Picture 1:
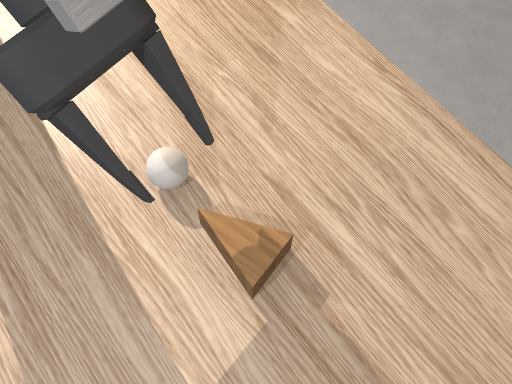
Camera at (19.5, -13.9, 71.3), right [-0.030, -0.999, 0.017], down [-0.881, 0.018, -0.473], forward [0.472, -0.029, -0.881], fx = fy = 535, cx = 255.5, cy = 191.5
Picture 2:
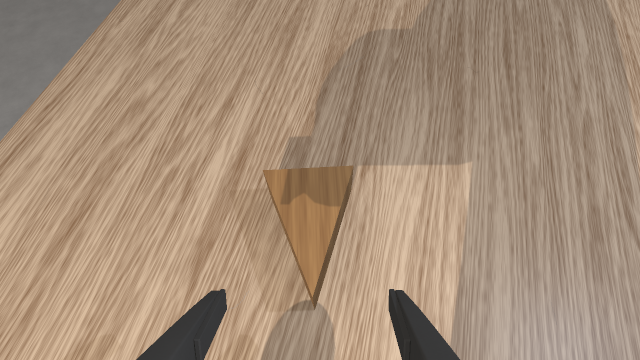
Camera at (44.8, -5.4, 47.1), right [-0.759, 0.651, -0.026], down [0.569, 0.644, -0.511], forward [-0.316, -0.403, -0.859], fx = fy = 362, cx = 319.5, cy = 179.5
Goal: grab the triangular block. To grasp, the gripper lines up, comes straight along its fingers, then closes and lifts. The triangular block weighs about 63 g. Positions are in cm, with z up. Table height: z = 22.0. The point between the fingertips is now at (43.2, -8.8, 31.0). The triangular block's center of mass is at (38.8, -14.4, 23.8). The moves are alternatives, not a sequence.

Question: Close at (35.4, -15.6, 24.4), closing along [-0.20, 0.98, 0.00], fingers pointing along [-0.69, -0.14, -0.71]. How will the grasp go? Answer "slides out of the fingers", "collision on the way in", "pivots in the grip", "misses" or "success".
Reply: slides out of the fingers

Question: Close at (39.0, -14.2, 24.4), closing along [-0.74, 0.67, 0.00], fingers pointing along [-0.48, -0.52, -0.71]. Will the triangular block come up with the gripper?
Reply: Yes.

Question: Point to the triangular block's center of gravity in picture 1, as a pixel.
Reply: (247, 249)

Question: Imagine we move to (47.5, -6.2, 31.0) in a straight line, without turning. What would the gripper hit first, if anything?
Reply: Nothing

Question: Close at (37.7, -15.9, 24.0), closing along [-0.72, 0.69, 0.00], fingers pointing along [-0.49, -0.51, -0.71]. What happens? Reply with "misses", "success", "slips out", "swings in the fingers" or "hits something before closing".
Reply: success

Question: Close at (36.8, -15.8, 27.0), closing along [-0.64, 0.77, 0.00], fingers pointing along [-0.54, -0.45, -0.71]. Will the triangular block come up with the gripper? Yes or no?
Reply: No

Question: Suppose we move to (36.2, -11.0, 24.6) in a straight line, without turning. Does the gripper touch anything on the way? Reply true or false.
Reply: true

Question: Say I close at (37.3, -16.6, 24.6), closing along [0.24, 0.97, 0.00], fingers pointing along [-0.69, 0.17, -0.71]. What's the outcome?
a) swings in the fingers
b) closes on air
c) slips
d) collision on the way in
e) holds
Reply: d

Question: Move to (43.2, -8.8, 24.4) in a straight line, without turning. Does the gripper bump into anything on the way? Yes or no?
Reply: No

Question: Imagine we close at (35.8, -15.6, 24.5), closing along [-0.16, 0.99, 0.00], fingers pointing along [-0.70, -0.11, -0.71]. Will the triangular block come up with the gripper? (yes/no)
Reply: no

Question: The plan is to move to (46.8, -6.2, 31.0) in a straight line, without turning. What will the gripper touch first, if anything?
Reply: Nothing

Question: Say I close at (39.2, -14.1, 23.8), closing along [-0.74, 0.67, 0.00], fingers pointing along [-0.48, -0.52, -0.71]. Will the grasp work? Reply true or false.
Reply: true
